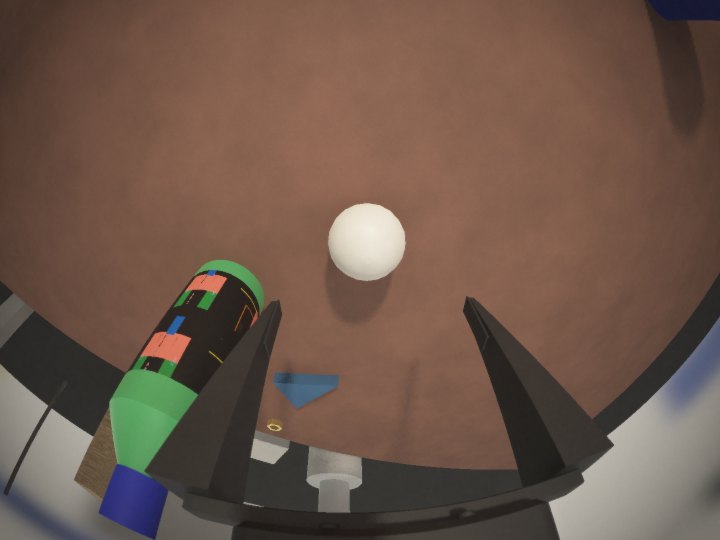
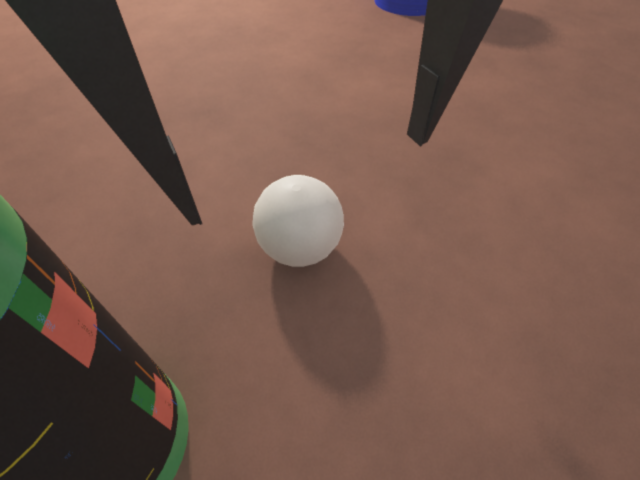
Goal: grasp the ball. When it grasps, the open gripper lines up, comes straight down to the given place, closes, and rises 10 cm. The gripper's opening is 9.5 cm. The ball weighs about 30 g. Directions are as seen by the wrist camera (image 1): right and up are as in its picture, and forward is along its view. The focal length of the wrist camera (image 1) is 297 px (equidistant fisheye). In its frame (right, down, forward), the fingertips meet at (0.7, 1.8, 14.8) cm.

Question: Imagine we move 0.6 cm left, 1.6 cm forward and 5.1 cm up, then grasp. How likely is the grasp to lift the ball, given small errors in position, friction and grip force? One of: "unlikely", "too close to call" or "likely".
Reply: unlikely

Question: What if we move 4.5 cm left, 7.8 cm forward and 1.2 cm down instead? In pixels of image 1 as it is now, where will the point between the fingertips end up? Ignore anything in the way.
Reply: (311, 308)

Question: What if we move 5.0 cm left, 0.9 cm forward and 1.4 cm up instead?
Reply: (280, 277)

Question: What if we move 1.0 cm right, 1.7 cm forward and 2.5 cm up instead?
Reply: (390, 258)

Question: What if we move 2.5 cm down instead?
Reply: (374, 354)

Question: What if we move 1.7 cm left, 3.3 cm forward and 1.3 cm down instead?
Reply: (343, 320)

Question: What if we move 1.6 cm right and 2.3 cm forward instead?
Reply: (399, 301)

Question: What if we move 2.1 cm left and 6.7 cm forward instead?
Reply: (340, 295)

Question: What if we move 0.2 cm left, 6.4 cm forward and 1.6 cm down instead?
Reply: (367, 317)
